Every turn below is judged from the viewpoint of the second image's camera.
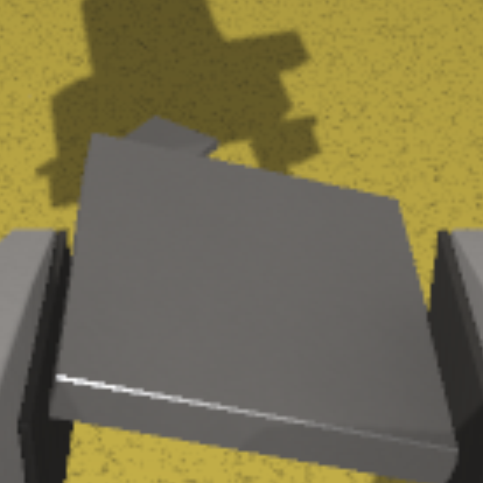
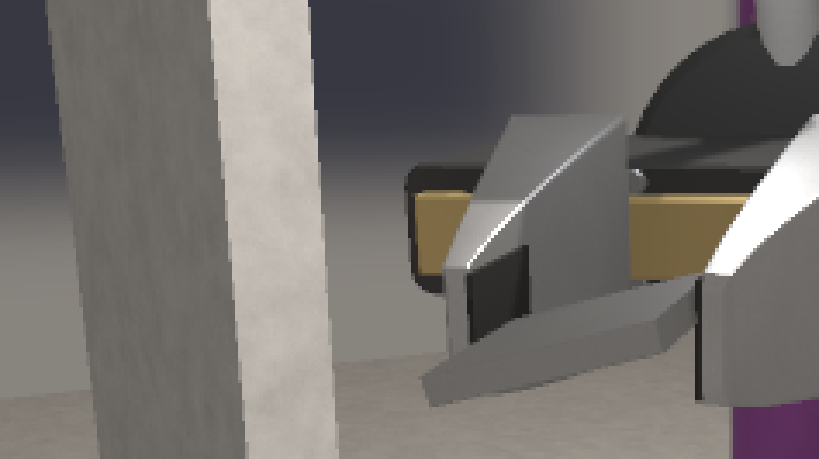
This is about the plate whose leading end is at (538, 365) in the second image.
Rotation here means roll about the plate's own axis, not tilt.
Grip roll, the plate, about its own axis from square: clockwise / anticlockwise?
Anticlockwise

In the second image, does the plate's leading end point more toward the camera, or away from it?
Toward
